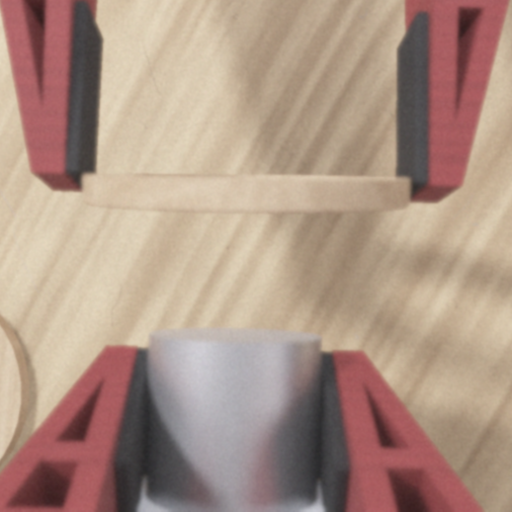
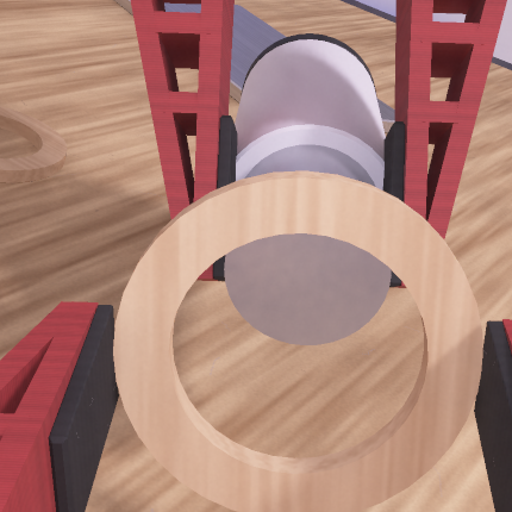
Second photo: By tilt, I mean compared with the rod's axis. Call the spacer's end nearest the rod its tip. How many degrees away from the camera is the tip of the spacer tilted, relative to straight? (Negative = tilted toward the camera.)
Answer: 7°
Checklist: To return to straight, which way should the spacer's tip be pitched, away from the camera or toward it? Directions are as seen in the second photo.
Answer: The tip should be pitched 7° toward the camera.
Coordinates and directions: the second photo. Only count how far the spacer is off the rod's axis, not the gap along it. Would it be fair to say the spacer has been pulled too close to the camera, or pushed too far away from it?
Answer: pushed
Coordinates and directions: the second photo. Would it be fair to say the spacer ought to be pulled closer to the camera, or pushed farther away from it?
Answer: pulled
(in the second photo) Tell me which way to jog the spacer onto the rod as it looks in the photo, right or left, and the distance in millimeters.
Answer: Right, 1.2 millimeters
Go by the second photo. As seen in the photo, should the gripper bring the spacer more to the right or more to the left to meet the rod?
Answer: It should bring it more to the right.
